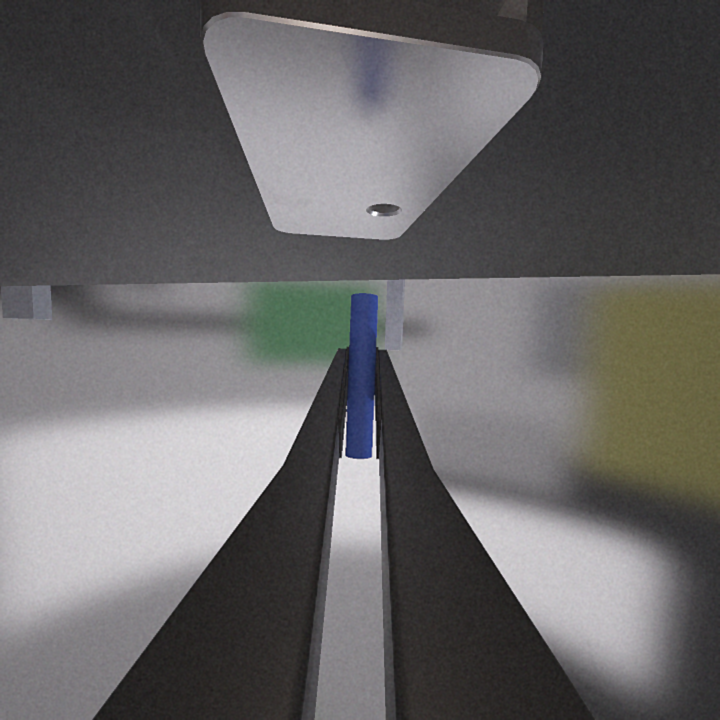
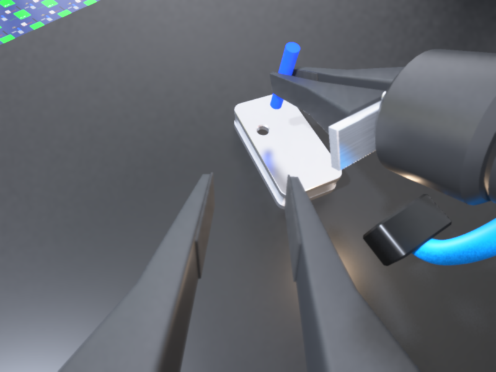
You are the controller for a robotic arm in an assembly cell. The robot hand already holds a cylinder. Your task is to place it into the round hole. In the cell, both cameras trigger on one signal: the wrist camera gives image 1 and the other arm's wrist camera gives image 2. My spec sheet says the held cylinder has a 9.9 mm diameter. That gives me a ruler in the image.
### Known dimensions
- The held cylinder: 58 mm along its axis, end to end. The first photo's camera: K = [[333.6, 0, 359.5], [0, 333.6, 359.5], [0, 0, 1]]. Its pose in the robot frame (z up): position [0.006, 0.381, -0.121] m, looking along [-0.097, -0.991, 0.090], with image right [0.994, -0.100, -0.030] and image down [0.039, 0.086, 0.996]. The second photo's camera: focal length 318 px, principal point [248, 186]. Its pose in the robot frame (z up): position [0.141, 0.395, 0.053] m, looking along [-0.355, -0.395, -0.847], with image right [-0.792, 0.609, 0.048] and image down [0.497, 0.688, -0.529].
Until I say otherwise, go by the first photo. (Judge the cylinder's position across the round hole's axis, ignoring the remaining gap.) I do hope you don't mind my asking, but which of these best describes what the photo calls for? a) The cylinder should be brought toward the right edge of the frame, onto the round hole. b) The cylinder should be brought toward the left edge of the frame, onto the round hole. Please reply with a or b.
a
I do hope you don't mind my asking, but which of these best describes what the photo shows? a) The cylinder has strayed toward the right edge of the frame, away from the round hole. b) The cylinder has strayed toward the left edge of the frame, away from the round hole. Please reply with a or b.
b
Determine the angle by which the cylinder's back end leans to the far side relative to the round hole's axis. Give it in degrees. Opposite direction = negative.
-7
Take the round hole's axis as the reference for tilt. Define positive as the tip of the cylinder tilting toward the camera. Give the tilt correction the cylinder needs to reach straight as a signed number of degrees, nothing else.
7
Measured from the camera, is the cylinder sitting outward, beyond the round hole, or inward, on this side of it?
Inward
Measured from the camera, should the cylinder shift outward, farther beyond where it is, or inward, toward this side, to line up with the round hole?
Outward
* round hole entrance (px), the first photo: [383, 210]
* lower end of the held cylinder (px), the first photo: [364, 296]
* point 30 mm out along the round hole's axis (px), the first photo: [381, 292]
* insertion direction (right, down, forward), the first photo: [0.03, -1.00, -0.09]
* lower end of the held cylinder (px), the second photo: [275, 104]
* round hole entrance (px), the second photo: [263, 129]
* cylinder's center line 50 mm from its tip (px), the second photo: [290, 56]
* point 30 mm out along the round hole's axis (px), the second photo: [266, 105]
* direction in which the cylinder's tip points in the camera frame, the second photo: [-0.12, 0.44, 0.89]
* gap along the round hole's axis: 32.1 mm
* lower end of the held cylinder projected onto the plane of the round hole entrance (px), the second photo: [271, 130]
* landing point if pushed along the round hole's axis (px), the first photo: [367, 205]
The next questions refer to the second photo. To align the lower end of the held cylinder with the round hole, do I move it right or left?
left
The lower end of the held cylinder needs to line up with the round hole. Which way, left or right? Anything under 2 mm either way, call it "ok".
left
